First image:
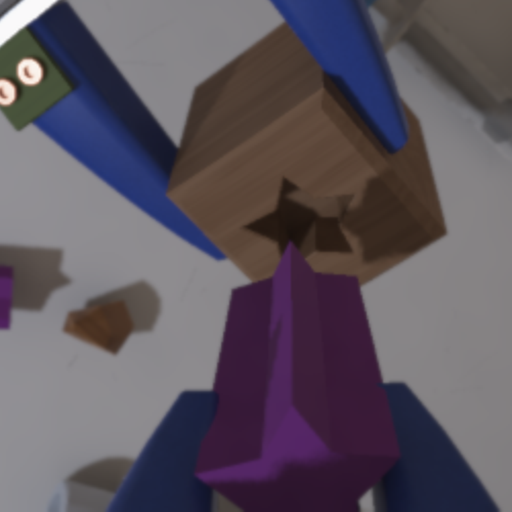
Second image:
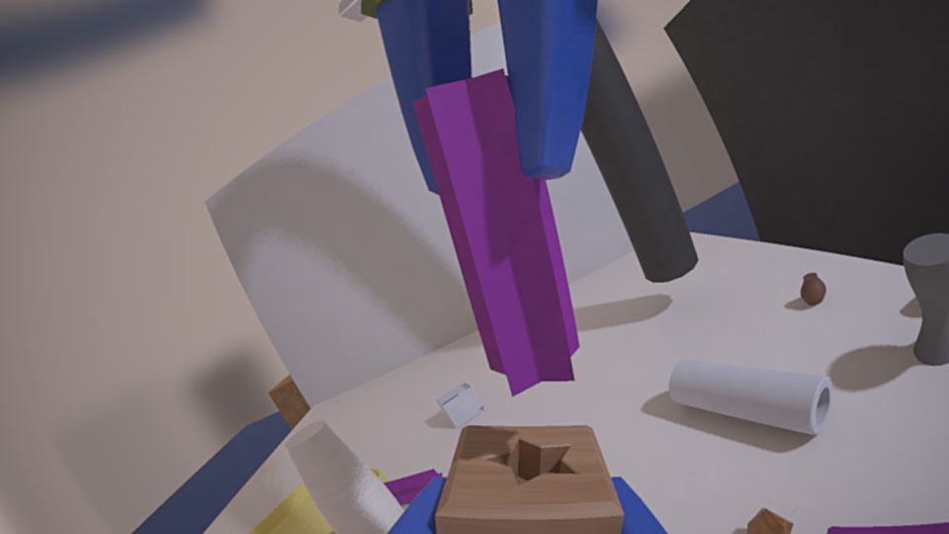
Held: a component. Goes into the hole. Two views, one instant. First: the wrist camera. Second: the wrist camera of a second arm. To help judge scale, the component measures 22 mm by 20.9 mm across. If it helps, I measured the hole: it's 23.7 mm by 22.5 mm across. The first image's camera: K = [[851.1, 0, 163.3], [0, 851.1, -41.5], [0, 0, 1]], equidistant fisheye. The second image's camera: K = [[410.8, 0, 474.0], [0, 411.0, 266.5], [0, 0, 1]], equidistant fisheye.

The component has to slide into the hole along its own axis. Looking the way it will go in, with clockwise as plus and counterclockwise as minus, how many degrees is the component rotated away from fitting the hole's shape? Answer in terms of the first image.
+14°
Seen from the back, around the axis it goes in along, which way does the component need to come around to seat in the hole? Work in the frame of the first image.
Counterclockwise
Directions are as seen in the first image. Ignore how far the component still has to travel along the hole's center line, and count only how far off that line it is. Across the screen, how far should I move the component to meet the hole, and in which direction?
1 mm to the right
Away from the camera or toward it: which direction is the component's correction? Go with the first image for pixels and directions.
Away from the camera.
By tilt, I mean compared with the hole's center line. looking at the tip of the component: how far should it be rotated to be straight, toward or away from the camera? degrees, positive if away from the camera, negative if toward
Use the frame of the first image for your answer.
-19°
